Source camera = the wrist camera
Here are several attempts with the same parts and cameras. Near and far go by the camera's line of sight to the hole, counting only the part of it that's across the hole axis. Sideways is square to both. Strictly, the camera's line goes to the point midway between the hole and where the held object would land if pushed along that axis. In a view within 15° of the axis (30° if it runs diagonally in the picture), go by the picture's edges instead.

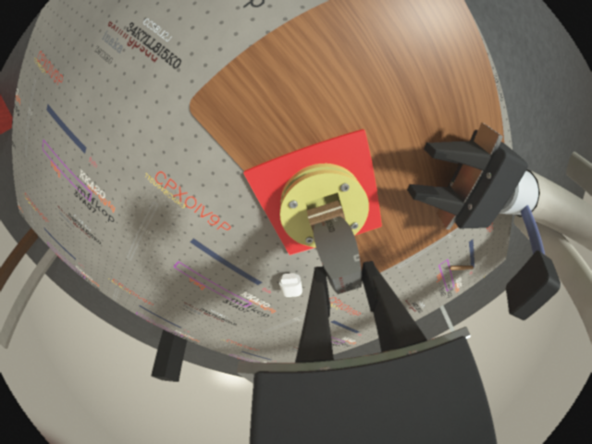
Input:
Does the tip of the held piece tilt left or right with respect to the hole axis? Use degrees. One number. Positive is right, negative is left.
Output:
-3
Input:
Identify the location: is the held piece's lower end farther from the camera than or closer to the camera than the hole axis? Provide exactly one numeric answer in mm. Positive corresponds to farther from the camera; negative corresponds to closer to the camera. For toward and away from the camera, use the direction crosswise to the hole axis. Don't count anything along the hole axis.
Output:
1.7
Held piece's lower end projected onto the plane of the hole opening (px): (324, 213)

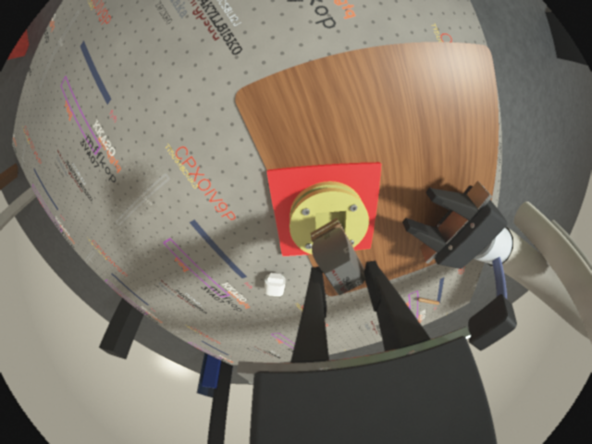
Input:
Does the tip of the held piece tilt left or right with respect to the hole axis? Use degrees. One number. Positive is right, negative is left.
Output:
-3
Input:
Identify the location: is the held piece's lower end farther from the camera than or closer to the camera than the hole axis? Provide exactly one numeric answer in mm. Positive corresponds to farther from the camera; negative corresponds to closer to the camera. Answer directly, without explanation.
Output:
0.4
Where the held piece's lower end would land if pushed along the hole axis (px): (328, 225)

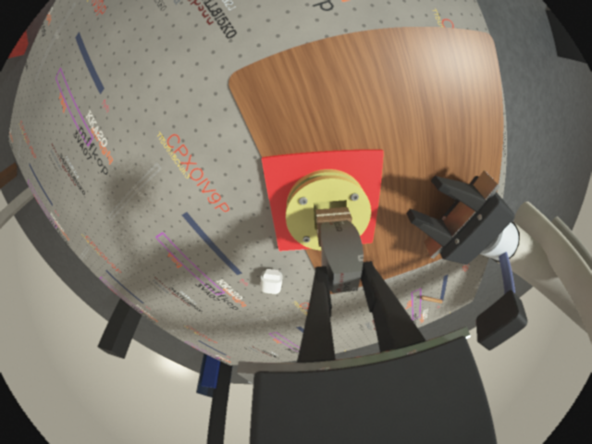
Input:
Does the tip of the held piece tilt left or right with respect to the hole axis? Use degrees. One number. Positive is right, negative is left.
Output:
0
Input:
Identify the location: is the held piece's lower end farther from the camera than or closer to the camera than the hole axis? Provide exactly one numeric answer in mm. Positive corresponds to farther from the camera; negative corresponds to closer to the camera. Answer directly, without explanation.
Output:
0.0
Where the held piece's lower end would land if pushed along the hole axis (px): (330, 215)

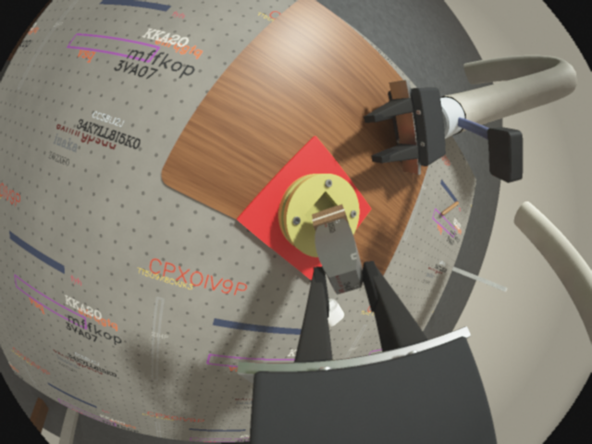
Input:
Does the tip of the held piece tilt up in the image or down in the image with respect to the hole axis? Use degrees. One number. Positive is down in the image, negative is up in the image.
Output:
-29
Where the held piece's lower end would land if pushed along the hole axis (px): (324, 218)

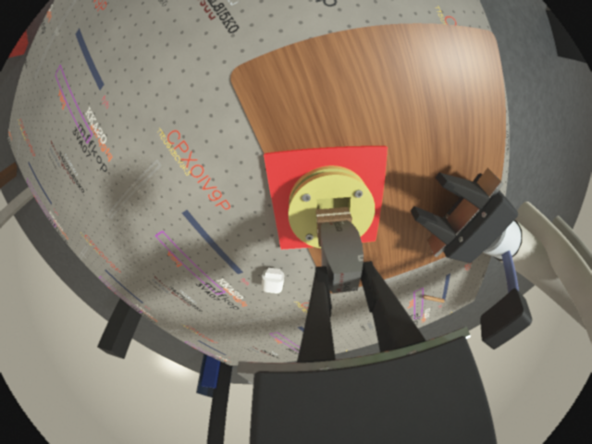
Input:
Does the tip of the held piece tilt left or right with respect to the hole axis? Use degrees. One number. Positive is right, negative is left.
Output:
0
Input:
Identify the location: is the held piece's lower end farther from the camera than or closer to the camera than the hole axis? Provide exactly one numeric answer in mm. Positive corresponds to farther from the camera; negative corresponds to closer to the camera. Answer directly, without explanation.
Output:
2.8
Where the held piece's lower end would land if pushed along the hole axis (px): (330, 216)

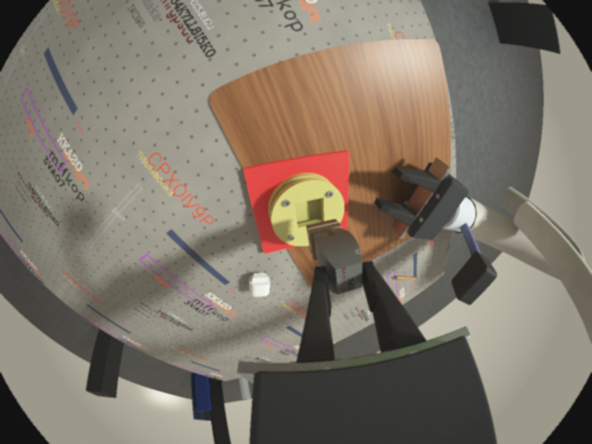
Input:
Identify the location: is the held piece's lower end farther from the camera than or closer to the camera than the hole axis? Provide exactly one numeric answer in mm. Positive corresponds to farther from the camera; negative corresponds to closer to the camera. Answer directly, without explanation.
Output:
2.4
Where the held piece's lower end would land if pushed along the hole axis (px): (310, 215)

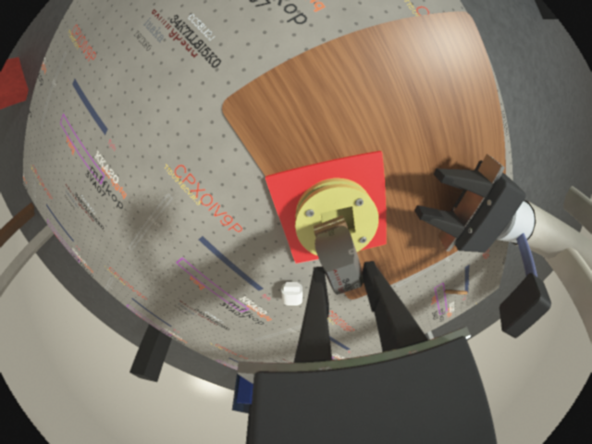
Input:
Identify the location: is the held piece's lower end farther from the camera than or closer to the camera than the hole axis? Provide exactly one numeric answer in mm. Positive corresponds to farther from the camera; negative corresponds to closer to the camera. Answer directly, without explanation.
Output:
3.0
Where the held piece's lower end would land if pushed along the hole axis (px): (331, 228)

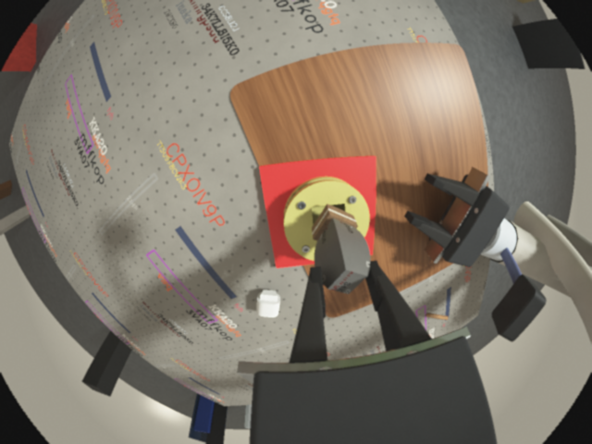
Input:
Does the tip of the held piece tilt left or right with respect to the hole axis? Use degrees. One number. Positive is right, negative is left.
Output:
9
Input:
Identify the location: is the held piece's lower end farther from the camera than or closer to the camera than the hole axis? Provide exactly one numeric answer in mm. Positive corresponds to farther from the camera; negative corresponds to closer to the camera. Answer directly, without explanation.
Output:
-0.6
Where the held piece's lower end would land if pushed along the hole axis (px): (331, 219)
